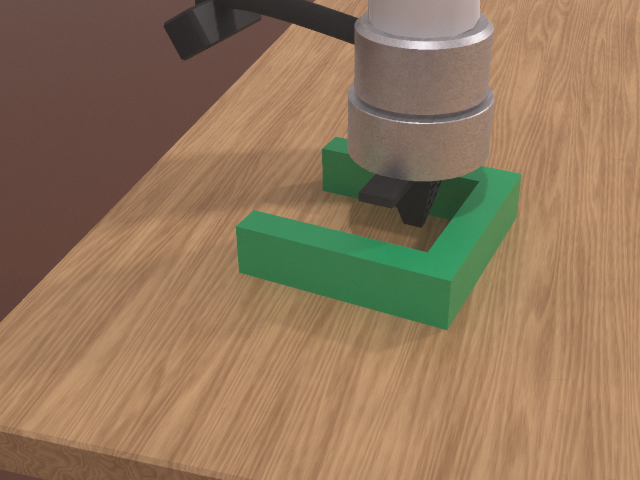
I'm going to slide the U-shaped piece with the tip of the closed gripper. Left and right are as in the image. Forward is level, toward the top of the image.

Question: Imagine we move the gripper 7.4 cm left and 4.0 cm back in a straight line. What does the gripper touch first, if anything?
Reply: The U-shaped piece
